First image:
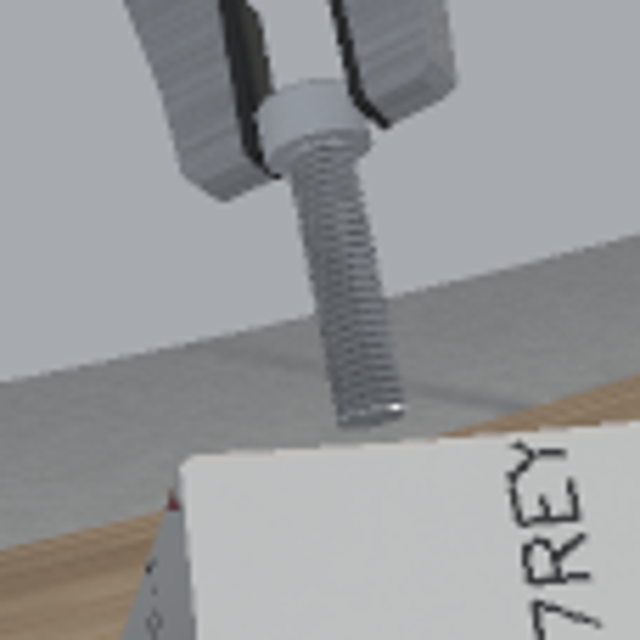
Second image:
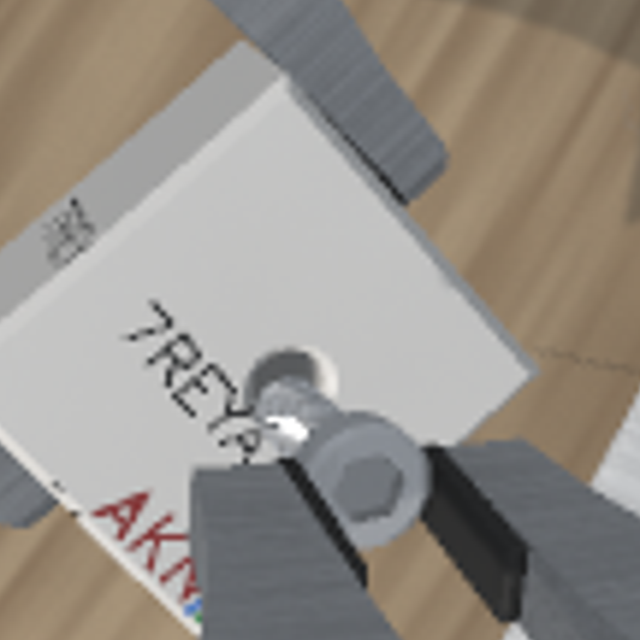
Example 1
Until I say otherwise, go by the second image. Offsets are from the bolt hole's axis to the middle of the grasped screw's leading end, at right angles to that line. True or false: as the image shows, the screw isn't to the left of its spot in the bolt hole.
False

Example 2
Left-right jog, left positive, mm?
-3.1 mm

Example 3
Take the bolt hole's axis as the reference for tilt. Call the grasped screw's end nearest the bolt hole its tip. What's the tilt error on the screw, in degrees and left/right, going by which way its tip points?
3° right

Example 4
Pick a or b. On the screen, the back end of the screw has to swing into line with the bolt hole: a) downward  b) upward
a

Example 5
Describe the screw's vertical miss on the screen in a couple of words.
Too far up

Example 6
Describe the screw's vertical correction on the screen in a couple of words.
Move it down

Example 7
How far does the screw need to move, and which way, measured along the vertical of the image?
2.1 mm toward the bottom
